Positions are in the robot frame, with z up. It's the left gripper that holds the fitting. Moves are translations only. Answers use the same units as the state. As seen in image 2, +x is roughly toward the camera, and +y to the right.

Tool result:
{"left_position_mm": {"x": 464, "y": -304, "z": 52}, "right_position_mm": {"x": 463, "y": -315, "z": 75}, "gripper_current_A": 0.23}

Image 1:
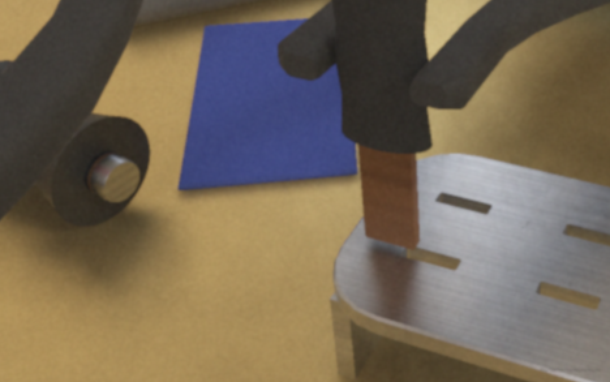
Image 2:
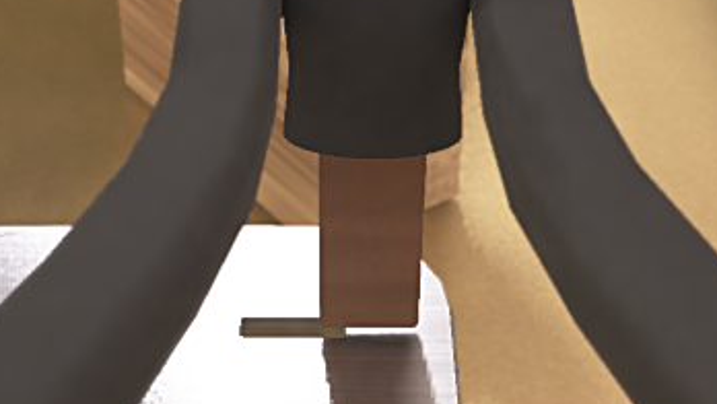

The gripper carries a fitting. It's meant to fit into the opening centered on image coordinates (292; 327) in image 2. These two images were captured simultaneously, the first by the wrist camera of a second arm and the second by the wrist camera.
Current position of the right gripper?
{"x": 463, "y": -315, "z": 75}

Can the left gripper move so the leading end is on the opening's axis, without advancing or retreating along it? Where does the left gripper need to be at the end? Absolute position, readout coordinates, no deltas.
{"x": 464, "y": -310, "z": 52}
